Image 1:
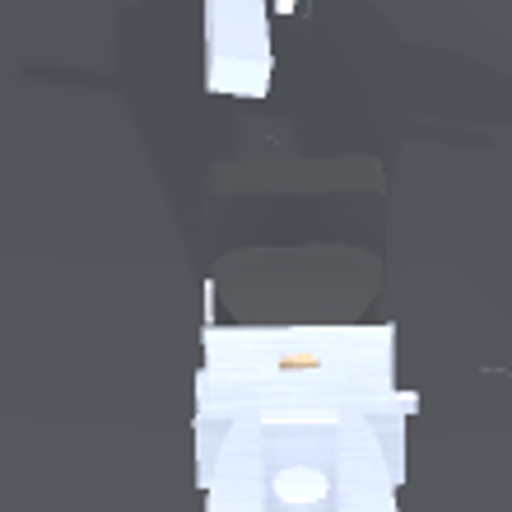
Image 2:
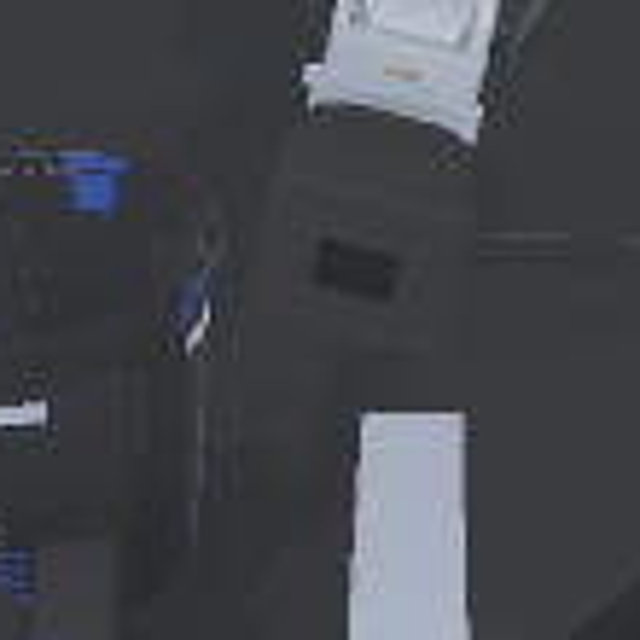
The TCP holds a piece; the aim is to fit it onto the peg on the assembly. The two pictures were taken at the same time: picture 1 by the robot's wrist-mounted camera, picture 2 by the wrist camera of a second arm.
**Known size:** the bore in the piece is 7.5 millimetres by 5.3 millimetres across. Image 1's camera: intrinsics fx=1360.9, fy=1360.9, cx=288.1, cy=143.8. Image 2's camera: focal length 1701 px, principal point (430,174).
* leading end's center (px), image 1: (296,223)
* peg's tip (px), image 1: (240,77)
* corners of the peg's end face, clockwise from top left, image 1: (214,56), (272,64), (264,98), (208,90)
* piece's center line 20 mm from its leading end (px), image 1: (298,326)
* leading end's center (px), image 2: (356,270)
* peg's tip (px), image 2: (411,441)
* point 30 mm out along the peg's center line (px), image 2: (415,249)
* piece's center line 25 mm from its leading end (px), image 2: (388,130)
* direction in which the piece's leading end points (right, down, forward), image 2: [-0.09, 0.52, -0.85]
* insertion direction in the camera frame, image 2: [0.00, 0.43, -0.90]
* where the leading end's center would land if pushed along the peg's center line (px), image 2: (340,454)
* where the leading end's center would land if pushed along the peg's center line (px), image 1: (279,91)
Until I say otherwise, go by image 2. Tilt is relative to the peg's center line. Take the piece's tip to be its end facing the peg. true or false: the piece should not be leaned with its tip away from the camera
true
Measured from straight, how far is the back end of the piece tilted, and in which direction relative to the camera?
6°, toward the camera
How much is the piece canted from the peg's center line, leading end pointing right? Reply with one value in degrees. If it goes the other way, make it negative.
-5
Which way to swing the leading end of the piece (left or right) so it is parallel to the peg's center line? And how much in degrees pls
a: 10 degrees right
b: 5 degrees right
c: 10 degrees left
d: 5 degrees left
b
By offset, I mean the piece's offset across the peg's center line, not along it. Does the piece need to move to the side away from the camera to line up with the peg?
No
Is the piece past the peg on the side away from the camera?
Yes
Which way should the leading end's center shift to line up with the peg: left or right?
right
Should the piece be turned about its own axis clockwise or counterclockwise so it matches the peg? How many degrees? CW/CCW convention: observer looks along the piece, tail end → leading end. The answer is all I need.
12 degrees clockwise
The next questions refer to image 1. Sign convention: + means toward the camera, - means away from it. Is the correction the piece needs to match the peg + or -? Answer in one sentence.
The correction is +.
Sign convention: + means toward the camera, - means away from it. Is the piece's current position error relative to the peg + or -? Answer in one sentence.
The error is -.
